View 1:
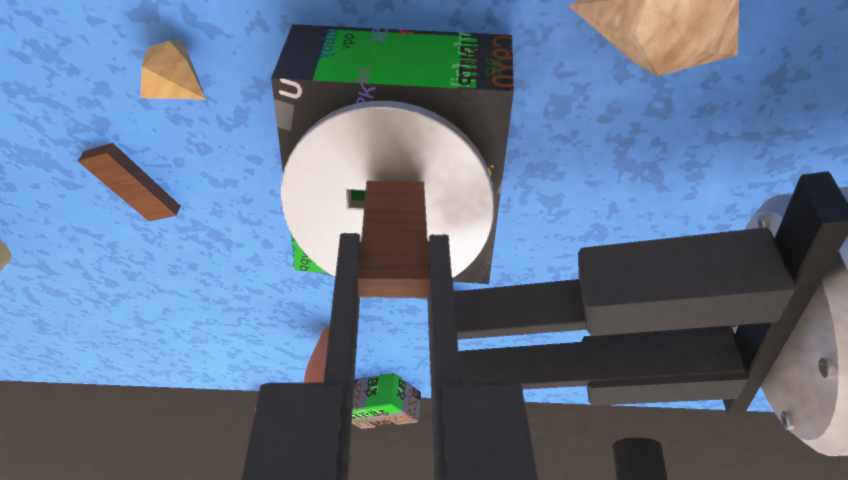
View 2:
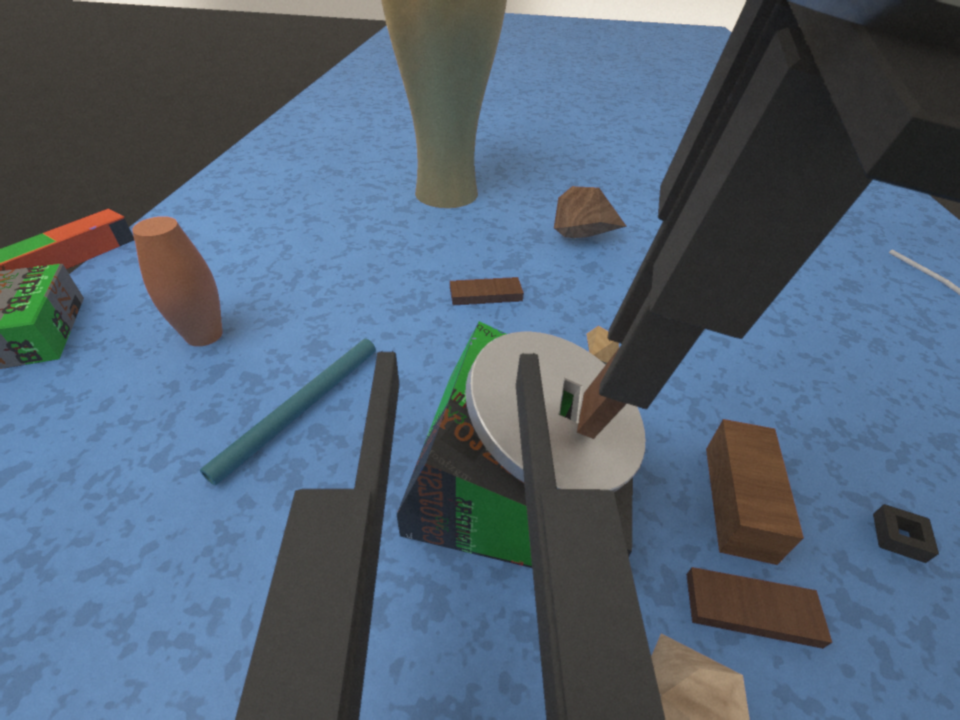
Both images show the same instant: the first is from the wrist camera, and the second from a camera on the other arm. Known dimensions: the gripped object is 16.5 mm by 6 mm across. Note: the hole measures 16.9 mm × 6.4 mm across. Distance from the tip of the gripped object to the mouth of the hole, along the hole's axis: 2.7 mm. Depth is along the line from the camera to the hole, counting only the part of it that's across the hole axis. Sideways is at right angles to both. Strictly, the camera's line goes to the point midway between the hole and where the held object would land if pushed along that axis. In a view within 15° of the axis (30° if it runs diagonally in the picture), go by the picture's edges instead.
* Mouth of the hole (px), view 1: (375, 201)
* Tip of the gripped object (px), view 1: (395, 189)
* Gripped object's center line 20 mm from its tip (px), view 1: (394, 232)
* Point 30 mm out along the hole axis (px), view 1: (358, 260)
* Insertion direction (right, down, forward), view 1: [0.08, -0.56, 0.82]
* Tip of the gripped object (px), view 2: (588, 415)
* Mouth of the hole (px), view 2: (570, 399)
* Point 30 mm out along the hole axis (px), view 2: (618, 342)
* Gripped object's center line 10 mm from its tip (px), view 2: (602, 399)
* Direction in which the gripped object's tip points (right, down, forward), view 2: [-0.26, 0.58, 0.77]
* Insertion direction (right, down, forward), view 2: [-0.35, 0.63, 0.69]
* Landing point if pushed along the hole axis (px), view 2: (584, 419)
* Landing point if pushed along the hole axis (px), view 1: (396, 185)

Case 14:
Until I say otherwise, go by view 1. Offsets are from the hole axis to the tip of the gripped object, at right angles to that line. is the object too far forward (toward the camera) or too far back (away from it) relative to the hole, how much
too far forward, 7.0 mm

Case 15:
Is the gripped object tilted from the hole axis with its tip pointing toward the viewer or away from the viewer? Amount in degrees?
Toward, 3°

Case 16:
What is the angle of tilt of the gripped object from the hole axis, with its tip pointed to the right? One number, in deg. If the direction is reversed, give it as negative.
-7

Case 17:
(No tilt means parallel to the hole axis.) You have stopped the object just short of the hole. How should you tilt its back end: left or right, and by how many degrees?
Left, 7°

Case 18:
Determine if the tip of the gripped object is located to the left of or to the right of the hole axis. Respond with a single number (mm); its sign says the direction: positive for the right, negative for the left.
4.7

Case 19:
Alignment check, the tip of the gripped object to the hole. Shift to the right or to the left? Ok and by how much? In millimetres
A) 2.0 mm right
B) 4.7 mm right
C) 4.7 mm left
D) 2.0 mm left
C

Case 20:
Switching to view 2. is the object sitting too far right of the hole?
yes
